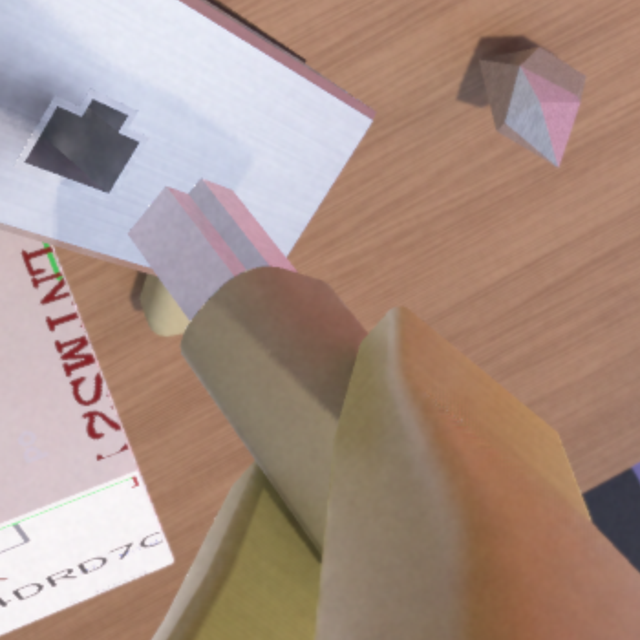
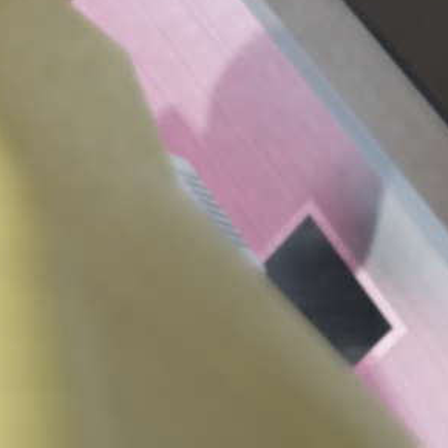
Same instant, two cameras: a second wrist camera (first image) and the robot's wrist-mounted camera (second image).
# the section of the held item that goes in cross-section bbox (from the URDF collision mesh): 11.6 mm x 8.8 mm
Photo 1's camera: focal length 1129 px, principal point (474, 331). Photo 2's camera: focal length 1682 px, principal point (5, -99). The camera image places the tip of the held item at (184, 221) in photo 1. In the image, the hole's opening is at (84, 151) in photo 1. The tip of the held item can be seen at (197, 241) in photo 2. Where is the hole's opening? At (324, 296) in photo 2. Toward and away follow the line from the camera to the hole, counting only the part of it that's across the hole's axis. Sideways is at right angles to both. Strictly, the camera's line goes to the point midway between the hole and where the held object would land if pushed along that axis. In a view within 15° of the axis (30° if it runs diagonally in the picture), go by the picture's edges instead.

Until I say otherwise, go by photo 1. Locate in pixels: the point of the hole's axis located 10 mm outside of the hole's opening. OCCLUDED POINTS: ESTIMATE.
(137, 197)
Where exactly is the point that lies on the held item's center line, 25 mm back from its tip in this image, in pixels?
(310, 388)
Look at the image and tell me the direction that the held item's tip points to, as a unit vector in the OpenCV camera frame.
[-0.59, -0.69, 0.42]
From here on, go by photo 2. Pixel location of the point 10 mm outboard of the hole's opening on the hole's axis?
(250, 296)
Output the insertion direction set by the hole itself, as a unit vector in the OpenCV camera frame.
[0.70, 0.16, 0.69]
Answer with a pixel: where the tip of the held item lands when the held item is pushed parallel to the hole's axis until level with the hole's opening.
(288, 245)
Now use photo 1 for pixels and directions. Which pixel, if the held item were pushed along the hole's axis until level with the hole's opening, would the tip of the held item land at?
(120, 166)
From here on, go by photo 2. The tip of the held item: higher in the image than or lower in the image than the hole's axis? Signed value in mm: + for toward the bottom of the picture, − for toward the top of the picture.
-4.1
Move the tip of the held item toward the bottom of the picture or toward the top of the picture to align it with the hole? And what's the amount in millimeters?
Down, 4.1 mm
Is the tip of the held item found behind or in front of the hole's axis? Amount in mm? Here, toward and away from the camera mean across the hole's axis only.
Behind, 3.5 mm
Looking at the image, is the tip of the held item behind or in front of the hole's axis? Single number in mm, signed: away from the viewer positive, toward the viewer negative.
3.5
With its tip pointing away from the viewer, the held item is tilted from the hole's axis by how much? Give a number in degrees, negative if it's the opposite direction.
8
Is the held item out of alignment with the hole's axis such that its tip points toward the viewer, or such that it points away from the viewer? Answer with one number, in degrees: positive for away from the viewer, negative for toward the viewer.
8
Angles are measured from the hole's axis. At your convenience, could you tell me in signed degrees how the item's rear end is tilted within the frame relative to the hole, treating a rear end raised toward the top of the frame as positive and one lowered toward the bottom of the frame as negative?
+8°
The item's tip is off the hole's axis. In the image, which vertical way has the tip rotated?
Down
